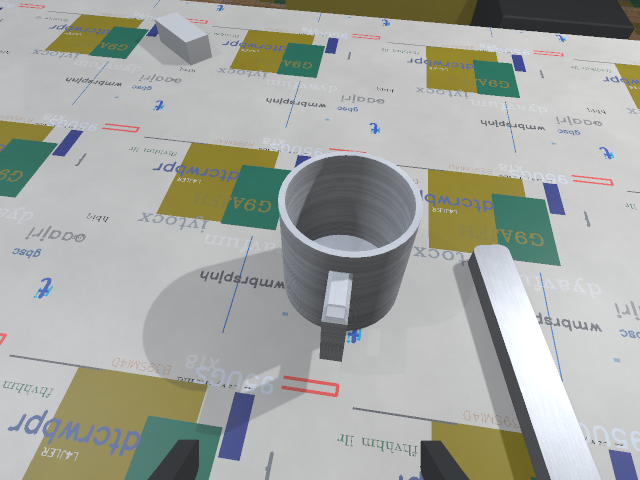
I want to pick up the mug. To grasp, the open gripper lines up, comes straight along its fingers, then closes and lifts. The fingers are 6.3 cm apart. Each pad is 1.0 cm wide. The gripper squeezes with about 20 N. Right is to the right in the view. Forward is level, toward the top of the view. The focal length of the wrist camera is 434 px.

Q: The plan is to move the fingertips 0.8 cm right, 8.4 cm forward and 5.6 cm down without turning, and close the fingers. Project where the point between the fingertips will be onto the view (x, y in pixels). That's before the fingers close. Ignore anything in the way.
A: (328, 297)

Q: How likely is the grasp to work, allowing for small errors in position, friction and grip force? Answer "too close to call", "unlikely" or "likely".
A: likely

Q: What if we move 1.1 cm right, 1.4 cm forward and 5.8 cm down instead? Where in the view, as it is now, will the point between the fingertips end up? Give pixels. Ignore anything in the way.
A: (336, 447)

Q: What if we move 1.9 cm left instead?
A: (244, 453)

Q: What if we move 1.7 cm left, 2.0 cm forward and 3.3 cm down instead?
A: (265, 415)

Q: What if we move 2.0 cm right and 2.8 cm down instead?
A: (370, 473)
